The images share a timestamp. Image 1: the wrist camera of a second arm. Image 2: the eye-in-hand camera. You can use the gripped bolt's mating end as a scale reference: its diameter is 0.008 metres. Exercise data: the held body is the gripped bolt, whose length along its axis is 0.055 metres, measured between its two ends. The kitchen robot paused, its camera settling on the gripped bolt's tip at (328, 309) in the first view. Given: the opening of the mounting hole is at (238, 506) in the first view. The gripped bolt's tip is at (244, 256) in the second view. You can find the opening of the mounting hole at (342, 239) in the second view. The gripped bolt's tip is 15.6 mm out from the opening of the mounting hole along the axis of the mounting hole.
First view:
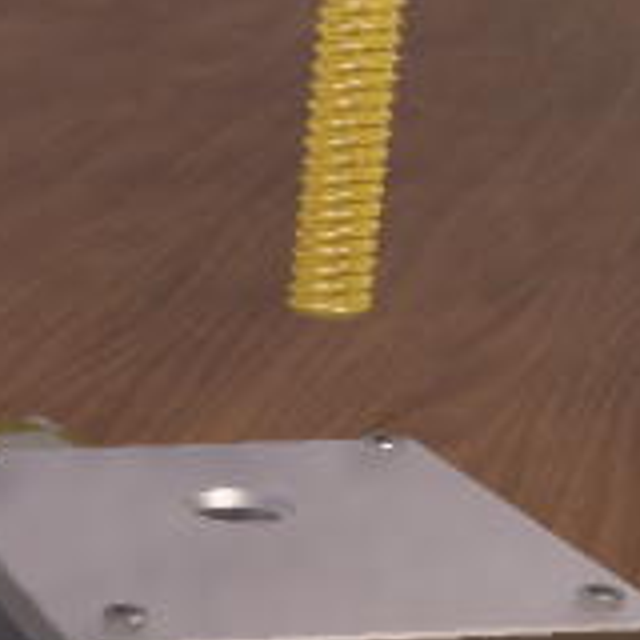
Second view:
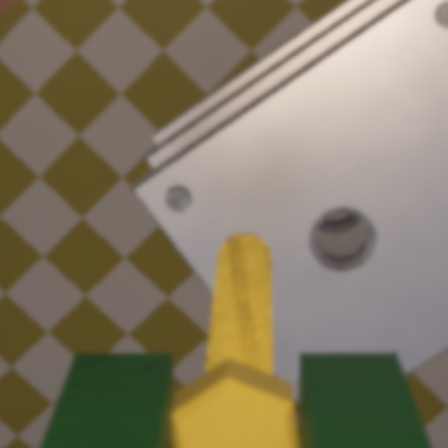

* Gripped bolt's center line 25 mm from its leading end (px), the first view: (358, 30)
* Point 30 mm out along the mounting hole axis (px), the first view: (270, 174)
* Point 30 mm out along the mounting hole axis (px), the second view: (358, 312)
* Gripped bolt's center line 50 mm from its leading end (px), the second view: (236, 421)
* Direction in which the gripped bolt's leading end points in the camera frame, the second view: [0.02, -0.21, 0.98]
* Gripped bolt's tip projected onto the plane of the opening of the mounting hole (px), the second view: (246, 223)
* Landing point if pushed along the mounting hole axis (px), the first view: (311, 471)

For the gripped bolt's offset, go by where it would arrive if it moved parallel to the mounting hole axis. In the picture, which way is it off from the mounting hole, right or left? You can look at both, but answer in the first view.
right

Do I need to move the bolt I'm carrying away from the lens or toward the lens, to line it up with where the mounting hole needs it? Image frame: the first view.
I need to move it toward the lens.

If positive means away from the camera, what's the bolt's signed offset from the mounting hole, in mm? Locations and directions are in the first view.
+14.3 mm

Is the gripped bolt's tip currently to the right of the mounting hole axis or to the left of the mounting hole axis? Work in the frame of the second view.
Left

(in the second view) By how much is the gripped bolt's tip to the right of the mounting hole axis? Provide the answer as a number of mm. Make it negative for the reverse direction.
-15.2
